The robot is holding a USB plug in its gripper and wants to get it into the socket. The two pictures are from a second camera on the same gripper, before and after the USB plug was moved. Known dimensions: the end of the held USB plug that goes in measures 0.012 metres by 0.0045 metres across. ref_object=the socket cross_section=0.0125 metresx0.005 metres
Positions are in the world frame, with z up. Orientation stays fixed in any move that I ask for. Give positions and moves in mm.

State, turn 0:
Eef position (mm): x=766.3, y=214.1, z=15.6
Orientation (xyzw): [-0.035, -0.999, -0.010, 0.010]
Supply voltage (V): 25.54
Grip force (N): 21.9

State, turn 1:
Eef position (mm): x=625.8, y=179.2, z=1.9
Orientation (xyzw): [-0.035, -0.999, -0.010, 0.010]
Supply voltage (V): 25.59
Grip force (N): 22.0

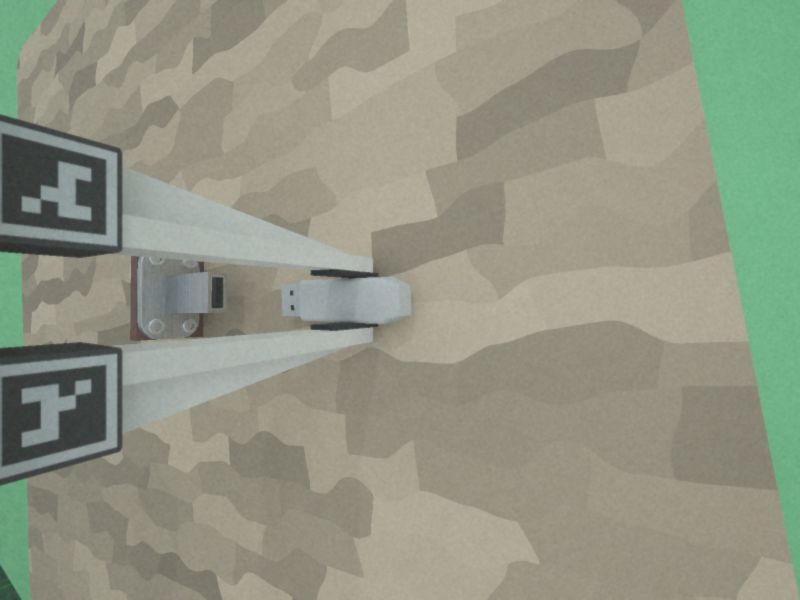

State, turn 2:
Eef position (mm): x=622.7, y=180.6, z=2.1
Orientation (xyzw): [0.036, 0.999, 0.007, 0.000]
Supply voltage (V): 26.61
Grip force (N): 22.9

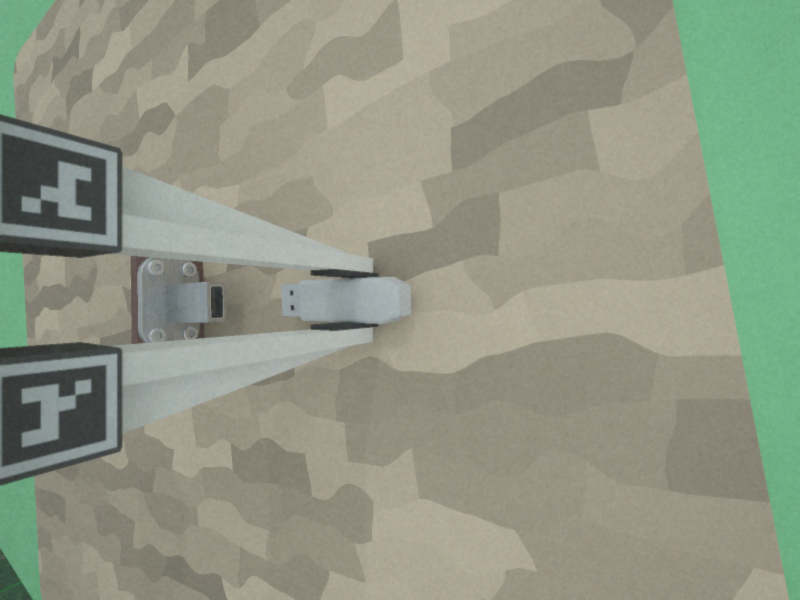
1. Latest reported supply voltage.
26.61 V

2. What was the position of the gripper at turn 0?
x=766.3, y=214.1, z=15.6

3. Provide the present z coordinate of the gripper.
2.1
